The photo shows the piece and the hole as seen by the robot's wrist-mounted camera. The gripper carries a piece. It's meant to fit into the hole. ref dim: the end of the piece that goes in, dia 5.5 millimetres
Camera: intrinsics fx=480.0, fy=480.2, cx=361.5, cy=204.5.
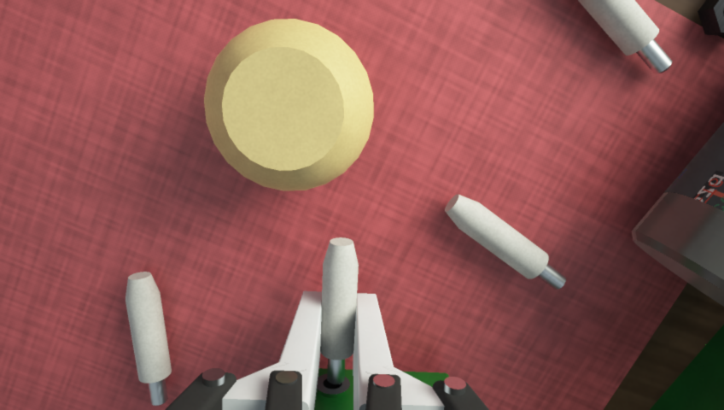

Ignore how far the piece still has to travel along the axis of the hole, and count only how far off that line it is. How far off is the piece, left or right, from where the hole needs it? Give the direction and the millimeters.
1.0 mm right

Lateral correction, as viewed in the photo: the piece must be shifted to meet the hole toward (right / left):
Left

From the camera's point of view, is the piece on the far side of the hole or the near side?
The far side

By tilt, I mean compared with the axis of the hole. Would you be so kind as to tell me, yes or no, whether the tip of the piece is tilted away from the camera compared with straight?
Yes

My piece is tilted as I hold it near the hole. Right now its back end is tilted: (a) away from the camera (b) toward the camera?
b
